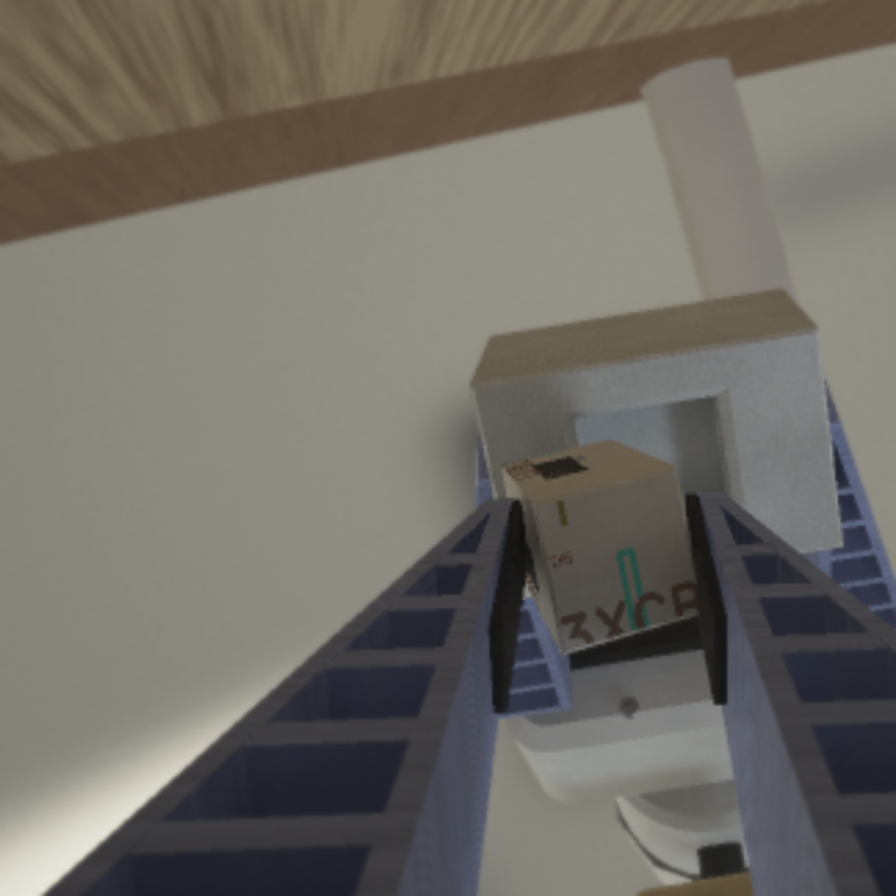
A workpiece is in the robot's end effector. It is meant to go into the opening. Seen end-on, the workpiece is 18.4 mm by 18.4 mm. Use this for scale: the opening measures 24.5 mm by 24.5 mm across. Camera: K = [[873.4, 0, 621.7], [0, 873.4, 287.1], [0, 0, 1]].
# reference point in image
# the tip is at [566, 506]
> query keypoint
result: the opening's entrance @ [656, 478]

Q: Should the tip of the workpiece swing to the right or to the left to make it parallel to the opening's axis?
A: right
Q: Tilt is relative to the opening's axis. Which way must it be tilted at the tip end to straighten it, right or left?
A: right
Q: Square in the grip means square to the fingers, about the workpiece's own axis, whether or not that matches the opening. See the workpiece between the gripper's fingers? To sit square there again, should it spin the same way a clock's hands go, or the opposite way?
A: It should spin the same way as a clock's hands, by 10°.
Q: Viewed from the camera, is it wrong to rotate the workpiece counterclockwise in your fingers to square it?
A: Yes
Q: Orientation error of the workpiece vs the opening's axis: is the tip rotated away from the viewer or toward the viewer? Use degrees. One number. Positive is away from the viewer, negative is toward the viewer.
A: 17
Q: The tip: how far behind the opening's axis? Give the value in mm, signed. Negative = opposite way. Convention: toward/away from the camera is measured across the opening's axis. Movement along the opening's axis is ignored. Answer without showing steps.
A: 1.5
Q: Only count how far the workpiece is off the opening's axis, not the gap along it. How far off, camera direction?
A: 1.5 mm too far from the camera.
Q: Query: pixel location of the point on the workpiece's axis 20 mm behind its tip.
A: [591, 530]
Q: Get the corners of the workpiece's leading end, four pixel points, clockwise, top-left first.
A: [504, 467], [607, 442], [627, 545], [525, 573]
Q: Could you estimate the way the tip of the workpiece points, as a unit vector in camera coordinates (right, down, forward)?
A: [-0.24, 0.08, 0.97]
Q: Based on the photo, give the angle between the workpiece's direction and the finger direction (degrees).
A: 21
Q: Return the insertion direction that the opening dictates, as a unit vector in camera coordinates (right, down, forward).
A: [-0.03, -0.23, 0.97]
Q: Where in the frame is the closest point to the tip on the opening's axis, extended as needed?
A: [659, 494]
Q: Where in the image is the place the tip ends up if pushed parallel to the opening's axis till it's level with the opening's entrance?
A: [567, 491]
